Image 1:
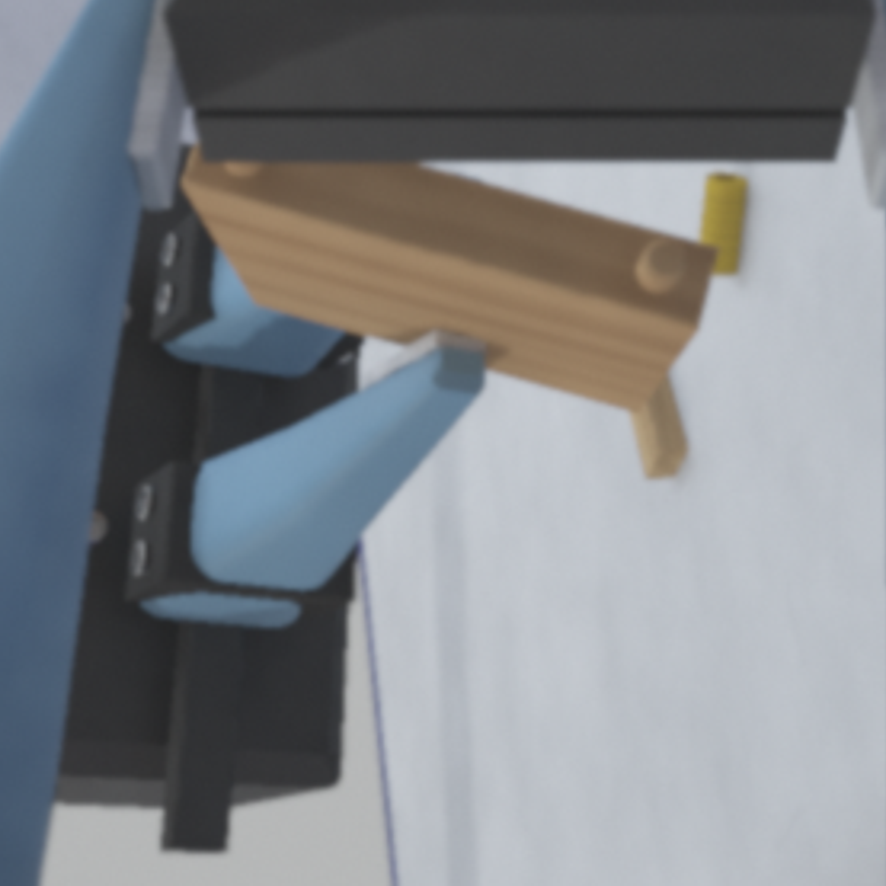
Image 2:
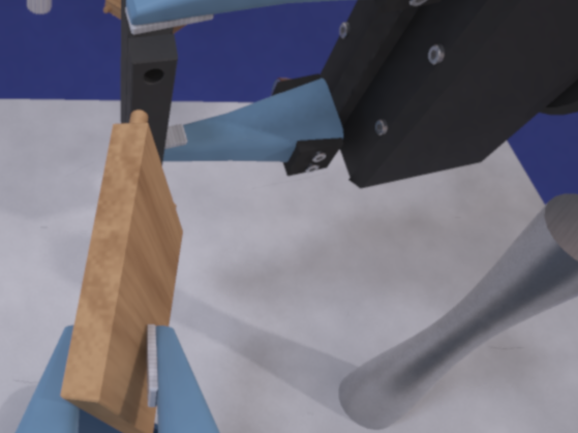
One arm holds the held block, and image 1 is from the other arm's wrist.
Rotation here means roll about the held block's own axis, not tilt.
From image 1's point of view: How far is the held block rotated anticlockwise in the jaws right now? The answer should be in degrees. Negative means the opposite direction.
-15
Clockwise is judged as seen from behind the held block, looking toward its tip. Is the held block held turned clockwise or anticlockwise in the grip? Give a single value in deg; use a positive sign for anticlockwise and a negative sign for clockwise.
+15
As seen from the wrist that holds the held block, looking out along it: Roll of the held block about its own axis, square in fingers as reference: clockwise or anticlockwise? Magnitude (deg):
15° anticlockwise
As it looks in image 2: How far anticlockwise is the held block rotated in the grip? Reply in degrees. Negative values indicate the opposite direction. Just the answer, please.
+15
